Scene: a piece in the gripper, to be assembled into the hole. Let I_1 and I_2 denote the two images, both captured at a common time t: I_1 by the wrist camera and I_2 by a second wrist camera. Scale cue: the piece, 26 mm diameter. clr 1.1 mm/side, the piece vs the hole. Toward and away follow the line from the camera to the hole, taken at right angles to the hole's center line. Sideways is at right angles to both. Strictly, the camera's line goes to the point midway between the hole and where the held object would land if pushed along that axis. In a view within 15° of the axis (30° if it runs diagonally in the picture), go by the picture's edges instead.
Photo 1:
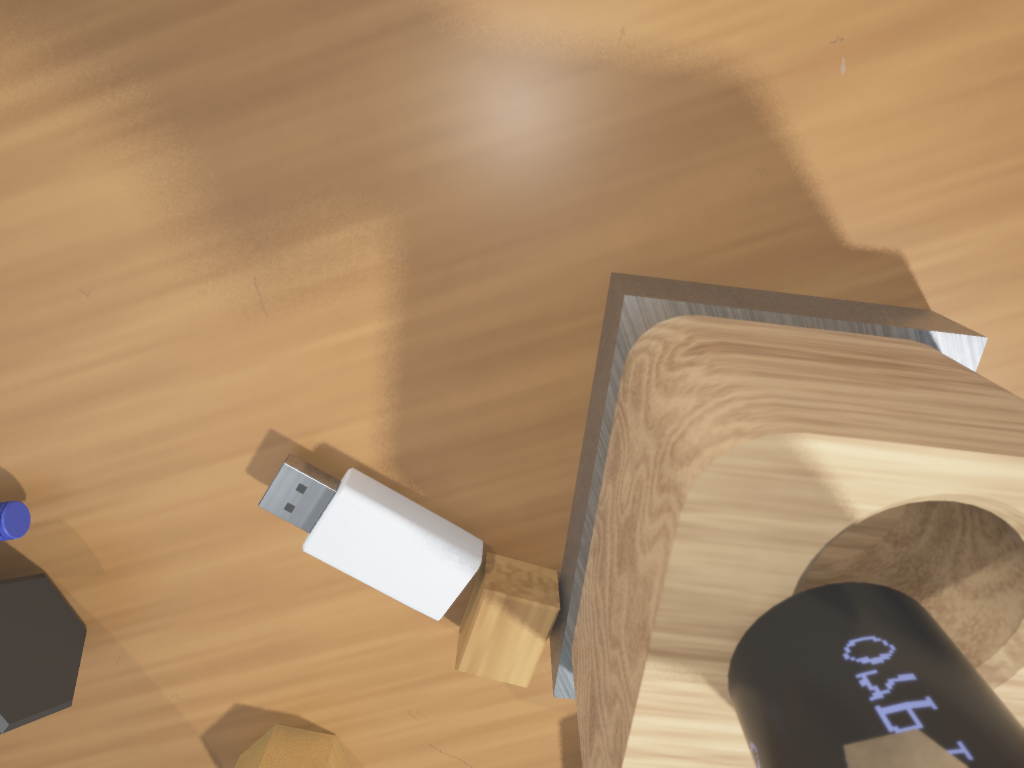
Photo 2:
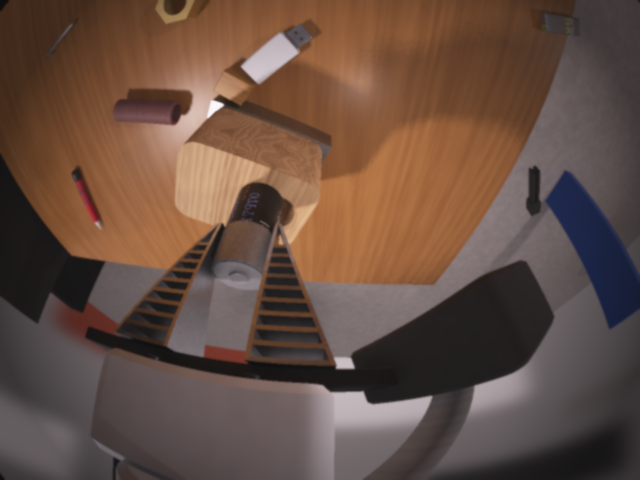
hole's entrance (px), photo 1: (923, 612)
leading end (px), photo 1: (833, 668)
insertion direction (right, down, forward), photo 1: [0.00, -0.35, 0.94]
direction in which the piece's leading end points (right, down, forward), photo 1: [-0.01, -0.36, 0.93]
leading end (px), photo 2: (260, 200)
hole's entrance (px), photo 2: (270, 214)
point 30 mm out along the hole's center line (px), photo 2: (261, 255)
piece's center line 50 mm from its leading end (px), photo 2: (238, 276)
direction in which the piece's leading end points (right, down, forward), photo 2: [0.04, -0.78, 0.63]
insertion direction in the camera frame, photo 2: [0.02, -0.78, 0.63]
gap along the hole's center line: 0 mm
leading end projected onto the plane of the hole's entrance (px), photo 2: (260, 199)
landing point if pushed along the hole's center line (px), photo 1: (832, 666)

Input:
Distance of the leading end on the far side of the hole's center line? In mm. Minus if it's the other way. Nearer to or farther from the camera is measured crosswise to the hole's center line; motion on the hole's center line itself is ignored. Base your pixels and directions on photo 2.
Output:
-10

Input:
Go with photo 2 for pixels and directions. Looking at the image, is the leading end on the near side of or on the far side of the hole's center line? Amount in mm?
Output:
near side, 10 mm

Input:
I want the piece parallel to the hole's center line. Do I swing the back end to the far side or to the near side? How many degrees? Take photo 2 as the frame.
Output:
near side, 1°

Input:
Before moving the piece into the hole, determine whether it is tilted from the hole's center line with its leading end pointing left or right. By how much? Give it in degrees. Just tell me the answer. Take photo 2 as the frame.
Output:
right, 1°

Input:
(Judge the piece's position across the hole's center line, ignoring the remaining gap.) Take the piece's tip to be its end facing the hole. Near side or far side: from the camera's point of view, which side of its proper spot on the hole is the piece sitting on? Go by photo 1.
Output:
Far side

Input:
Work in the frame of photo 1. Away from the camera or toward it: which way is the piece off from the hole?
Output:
away

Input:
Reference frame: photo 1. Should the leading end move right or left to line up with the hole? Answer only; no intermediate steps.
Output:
right

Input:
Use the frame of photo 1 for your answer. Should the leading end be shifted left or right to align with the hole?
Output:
right
